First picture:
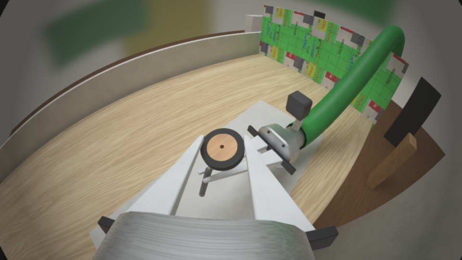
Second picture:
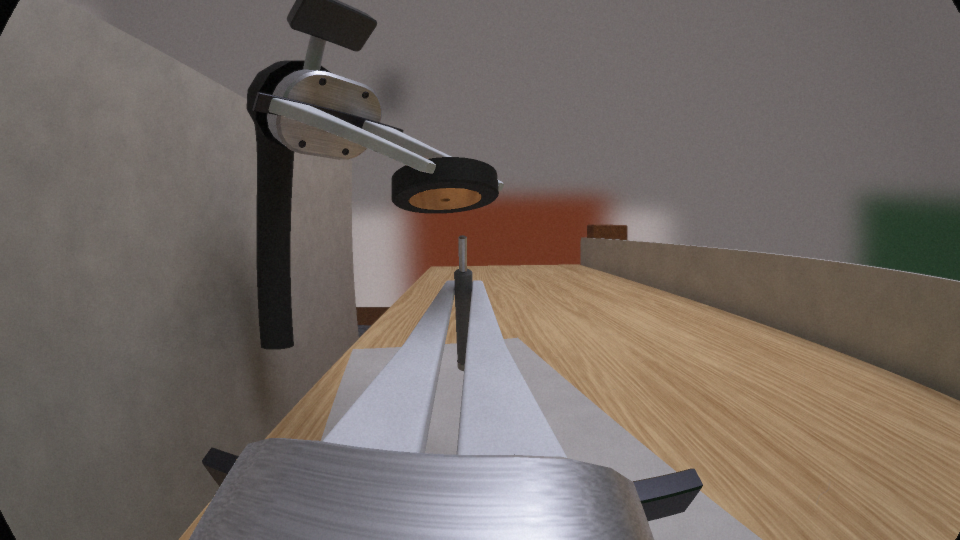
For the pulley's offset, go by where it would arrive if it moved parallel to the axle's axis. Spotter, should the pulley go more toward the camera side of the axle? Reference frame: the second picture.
No

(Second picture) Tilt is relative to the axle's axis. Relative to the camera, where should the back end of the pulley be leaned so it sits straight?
Toward the camera

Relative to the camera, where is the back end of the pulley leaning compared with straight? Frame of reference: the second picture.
Away from the camera

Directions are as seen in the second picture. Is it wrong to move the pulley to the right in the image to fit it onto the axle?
No

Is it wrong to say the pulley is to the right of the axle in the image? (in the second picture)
Yes

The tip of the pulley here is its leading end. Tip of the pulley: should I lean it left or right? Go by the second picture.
Left.

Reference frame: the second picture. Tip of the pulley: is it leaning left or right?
Right.

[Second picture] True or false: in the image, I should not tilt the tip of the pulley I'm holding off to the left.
False
